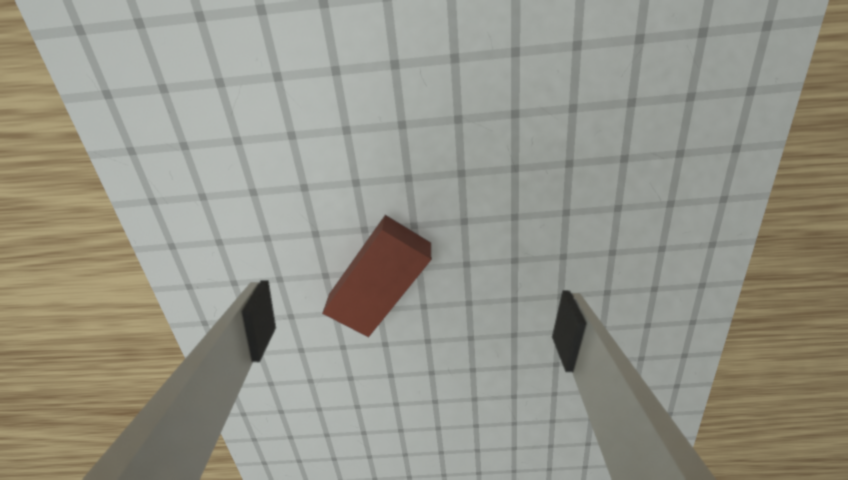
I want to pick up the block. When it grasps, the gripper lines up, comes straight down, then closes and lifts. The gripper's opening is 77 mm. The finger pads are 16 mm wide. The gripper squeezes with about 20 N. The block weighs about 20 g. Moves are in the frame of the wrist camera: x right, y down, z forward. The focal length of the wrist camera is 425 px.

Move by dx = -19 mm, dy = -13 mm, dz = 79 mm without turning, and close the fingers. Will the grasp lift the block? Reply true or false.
true

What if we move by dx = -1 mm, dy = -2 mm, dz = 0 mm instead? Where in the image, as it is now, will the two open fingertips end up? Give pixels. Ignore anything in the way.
[268, 298] and [551, 308]

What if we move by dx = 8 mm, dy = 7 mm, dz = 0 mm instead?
[303, 330] and [586, 340]
